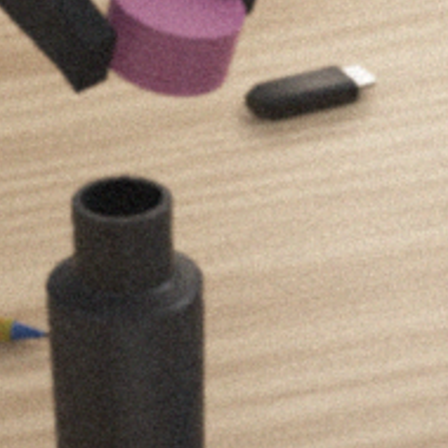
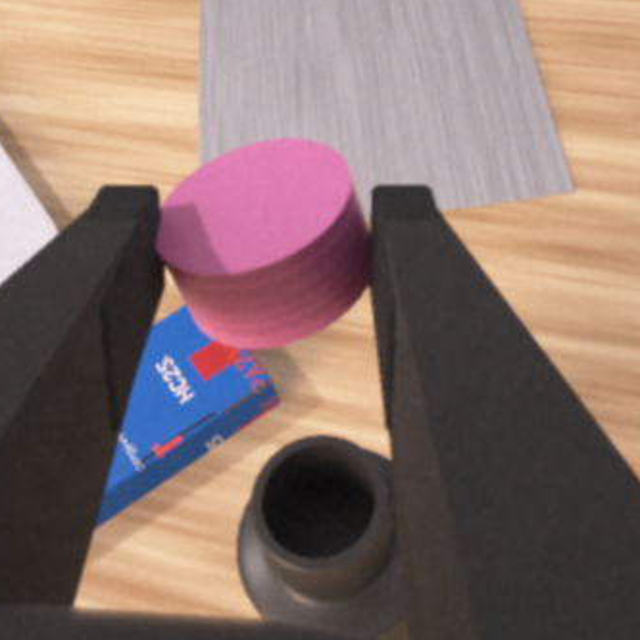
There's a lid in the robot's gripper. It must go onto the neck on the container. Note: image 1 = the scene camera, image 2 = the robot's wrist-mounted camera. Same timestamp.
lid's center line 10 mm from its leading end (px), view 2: (260, 225)

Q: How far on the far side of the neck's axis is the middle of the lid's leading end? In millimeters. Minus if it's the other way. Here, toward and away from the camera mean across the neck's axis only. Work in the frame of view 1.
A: -16.3
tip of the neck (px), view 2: (318, 499)
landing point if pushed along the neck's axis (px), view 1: (166, 230)
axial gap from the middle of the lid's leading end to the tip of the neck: 40.5 mm
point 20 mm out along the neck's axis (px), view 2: (299, 454)
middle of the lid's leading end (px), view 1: (162, 59)

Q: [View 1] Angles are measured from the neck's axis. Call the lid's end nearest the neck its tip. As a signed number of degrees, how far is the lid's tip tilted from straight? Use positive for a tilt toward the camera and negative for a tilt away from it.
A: -8°

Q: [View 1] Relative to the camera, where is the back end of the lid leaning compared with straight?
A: Toward the camera
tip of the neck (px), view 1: (121, 197)
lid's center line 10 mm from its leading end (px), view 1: (174, 18)
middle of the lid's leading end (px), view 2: (282, 276)

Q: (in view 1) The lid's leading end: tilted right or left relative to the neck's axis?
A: left
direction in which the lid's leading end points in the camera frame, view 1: [-0.20, 0.70, 0.69]
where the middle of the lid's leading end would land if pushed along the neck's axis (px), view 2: (320, 395)
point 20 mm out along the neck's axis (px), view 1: (118, 117)
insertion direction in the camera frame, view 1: [0.05, 0.80, 0.60]

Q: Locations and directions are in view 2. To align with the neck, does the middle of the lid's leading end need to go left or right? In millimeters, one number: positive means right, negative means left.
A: -6.4
